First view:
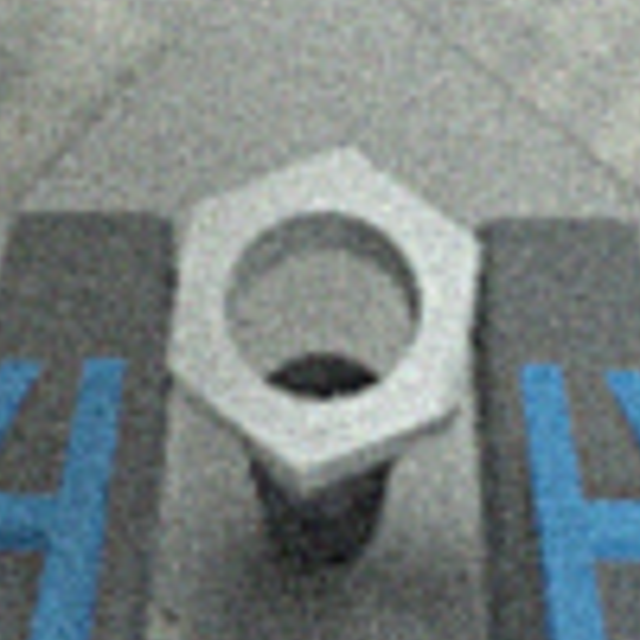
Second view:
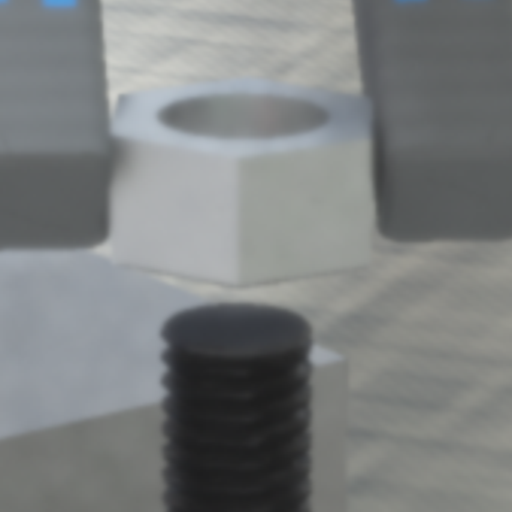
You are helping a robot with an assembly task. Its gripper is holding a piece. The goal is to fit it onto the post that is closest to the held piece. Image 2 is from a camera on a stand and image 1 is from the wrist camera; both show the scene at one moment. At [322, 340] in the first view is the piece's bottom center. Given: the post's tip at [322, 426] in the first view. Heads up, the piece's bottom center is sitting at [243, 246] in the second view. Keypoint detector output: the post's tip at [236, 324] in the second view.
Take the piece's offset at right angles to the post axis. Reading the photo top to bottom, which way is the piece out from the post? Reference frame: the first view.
Toward the top
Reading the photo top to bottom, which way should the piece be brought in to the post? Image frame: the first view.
Toward the bottom
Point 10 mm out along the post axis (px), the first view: [323, 385]
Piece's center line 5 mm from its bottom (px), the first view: [323, 314]
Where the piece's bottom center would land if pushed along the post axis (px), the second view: [243, 343]
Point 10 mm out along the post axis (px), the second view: [237, 135]
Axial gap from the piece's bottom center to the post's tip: 0.51 cm
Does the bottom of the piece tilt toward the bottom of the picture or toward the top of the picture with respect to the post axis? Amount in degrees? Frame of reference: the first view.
0°
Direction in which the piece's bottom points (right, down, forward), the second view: [-0.02, 0.93, 0.35]
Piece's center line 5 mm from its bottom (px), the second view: [243, 150]
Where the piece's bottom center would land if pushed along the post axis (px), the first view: [322, 363]
